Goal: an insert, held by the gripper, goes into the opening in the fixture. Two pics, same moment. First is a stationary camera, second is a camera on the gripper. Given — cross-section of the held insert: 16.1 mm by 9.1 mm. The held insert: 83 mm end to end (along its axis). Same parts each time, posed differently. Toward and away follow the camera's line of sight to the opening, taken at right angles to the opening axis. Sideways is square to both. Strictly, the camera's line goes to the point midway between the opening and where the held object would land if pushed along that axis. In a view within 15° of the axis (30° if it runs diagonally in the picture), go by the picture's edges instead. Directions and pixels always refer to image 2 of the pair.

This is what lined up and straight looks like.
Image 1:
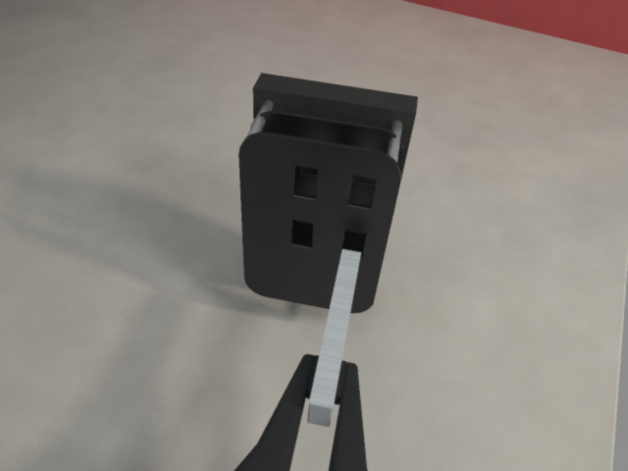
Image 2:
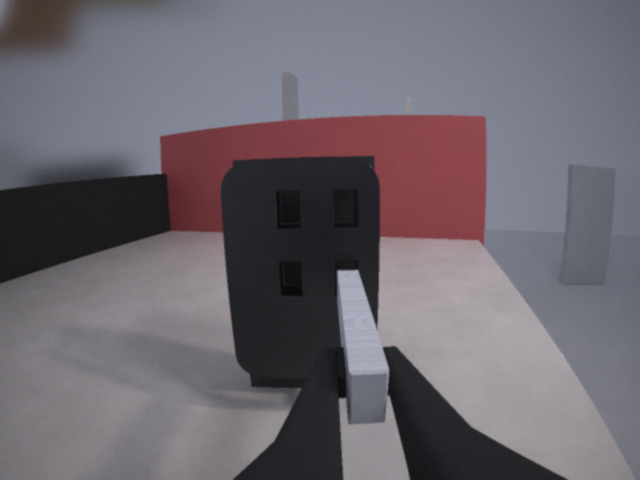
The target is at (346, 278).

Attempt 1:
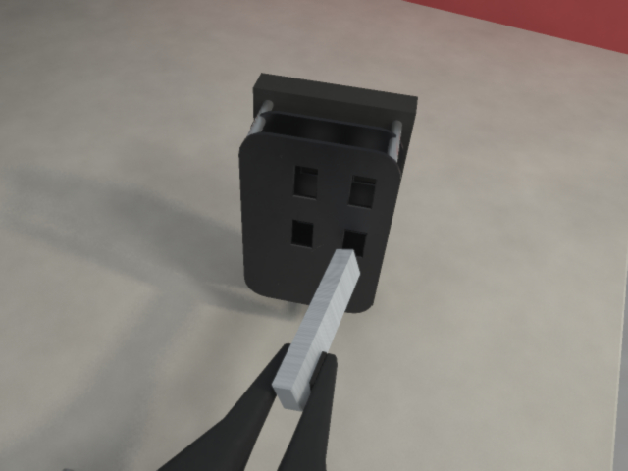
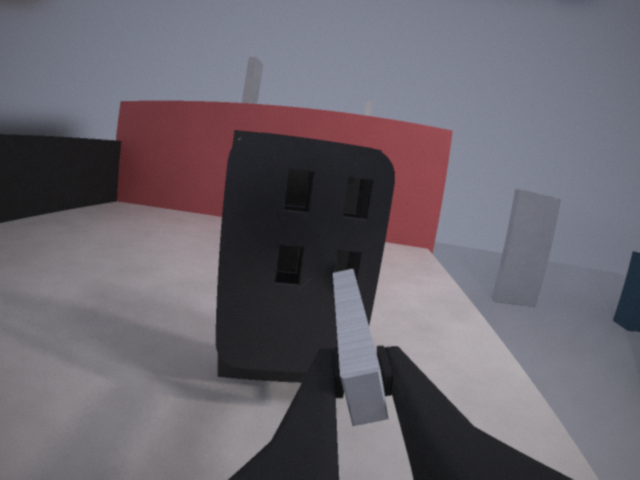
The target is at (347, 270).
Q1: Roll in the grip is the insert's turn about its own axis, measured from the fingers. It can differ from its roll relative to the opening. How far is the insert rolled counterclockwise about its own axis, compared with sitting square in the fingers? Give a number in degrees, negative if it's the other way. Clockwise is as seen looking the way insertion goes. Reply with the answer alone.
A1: 11
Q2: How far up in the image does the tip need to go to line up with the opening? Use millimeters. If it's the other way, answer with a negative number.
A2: 6
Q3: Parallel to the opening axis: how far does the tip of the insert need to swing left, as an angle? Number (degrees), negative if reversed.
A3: 9
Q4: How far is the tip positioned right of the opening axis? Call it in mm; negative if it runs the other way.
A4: -2
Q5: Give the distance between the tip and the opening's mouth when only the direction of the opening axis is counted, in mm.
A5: 7 mm

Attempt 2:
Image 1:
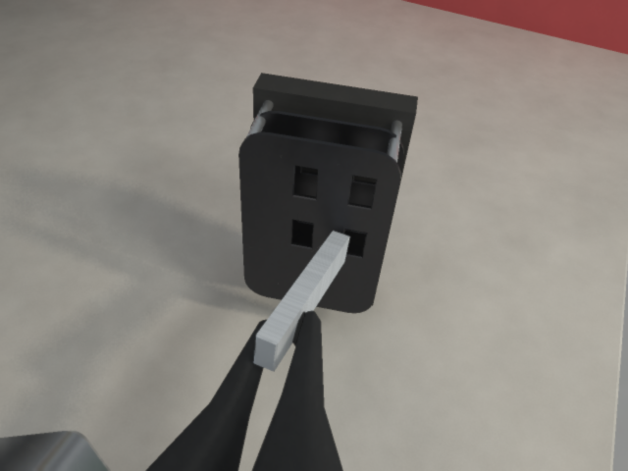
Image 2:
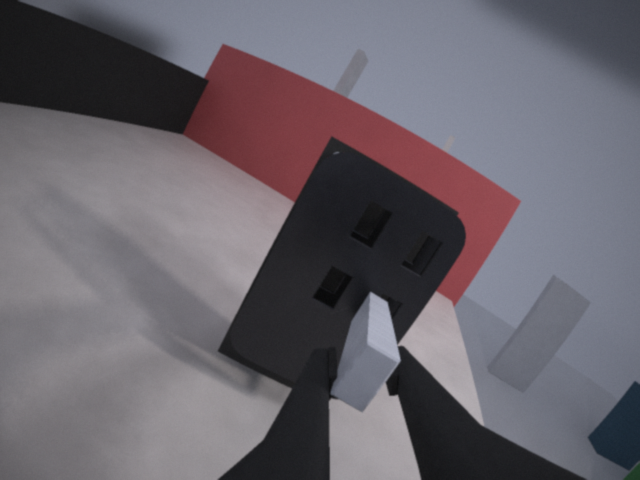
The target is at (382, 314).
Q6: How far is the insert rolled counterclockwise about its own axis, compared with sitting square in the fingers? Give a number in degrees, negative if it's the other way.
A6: -33
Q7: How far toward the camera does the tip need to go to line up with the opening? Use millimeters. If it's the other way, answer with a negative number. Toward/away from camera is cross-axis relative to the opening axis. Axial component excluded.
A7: -4
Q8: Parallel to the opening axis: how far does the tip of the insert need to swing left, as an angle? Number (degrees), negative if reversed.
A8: 2
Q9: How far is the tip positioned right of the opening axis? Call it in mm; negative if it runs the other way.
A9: -5
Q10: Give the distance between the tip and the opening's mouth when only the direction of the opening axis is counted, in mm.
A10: 3 mm

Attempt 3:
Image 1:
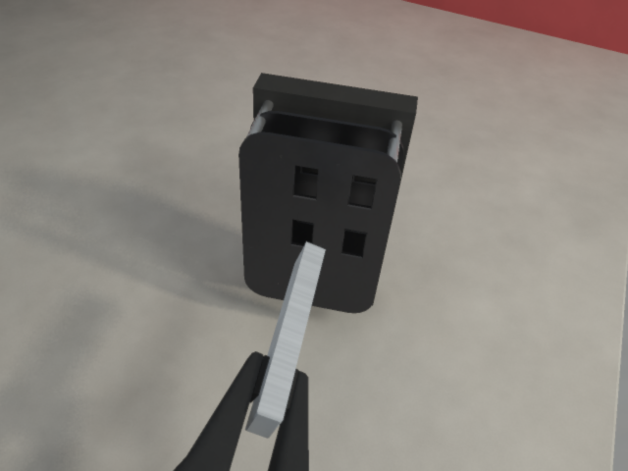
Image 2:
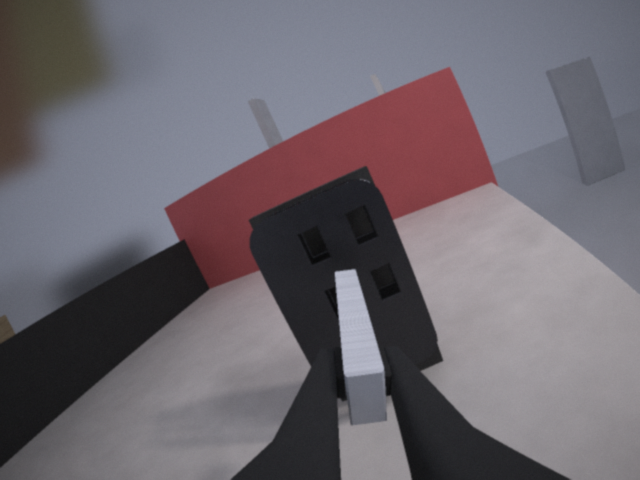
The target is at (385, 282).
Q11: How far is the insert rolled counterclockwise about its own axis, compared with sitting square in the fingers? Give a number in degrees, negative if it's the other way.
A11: 6
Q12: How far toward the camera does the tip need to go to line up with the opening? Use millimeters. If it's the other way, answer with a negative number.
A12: -15
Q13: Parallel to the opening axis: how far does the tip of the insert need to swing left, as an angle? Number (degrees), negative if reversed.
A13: 0
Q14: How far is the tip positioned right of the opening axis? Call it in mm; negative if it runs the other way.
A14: -19
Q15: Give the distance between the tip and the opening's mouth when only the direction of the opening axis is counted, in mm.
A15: 29 mm
